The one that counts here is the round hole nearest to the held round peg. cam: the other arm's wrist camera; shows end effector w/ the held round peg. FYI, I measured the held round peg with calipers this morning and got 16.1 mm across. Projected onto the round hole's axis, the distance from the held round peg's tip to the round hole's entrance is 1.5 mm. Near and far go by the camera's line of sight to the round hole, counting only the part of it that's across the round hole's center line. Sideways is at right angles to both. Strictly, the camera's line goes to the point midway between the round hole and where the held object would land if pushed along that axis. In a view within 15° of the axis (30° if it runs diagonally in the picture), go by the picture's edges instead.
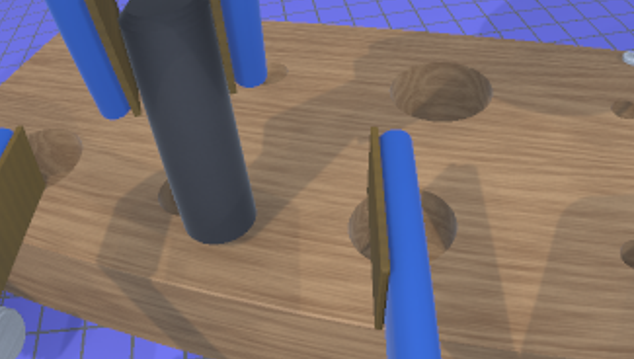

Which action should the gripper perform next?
Shift the held round peg 4 mm left and 15 mm away from the camera. Then guide it straight in.
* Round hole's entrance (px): (191, 190)
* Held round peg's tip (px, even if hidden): (221, 222)
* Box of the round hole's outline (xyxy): [158, 167, 225, 215]
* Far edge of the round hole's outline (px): (185, 169)
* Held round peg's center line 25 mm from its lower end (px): (196, 133)
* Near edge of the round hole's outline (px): (198, 213)
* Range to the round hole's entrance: 15.2 cm
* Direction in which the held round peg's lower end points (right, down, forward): [0.09, 0.80, 0.59]
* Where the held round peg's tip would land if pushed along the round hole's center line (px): (223, 227)
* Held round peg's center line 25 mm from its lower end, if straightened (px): (196, 133)
